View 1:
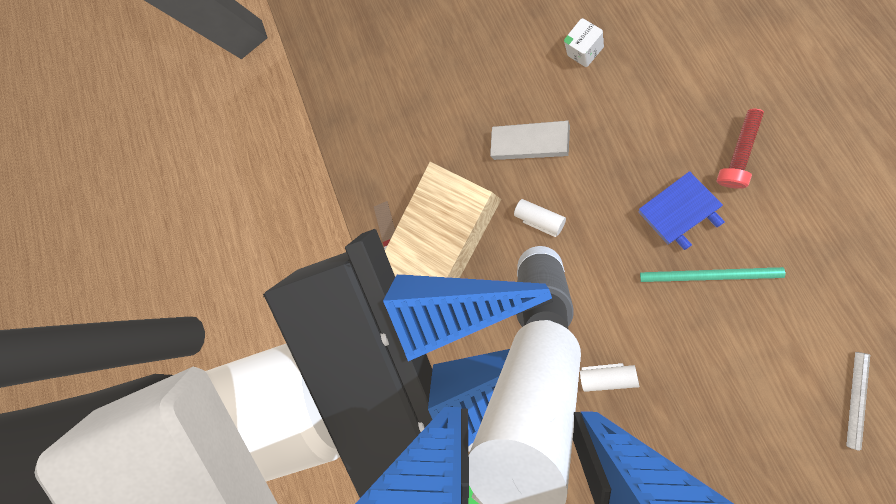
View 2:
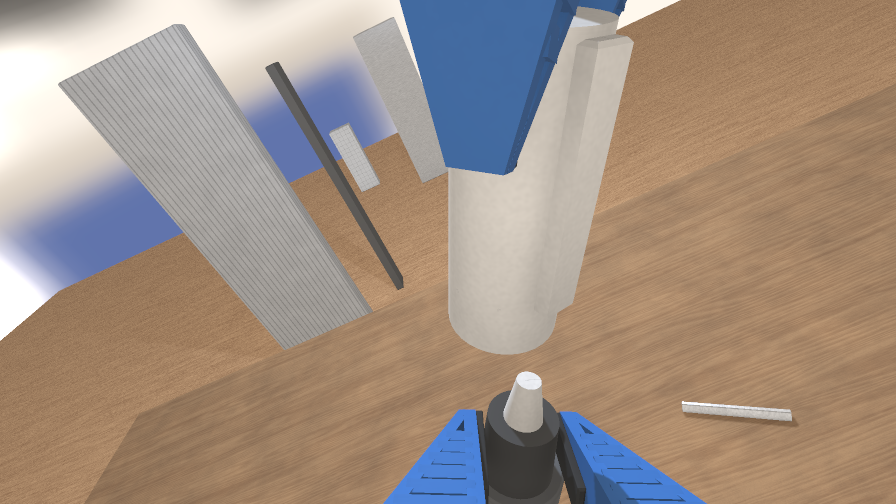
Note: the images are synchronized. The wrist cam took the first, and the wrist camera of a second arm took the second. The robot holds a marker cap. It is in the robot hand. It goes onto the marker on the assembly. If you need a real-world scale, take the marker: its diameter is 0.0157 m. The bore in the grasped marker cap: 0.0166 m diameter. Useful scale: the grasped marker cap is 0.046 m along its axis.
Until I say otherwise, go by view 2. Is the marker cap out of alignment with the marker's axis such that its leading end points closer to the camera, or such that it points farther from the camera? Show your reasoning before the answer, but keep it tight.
If it were straight, the marker cap would be seen about 55° from end-on
It's seen about 46° from end-on
Its tail end leans 55 - 46 = 9° closer to the camera, so its leading end points farther from the camera
Answer: Farther
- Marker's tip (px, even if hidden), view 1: (547, 345)
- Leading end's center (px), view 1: (546, 350)
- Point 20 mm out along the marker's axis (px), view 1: (551, 382)
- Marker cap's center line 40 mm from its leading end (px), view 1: (520, 456)
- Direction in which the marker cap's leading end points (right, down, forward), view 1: [0.33, -0.31, 0.89]
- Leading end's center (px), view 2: (501, 314)
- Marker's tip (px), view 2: (529, 380)
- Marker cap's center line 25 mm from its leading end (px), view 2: (514, 186)
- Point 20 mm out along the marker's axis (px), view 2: (543, 290)
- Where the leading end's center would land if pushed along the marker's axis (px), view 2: (494, 376)
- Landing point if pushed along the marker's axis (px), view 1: (543, 326)

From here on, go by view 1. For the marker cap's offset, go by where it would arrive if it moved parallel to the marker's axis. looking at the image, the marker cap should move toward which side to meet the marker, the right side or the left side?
the right side
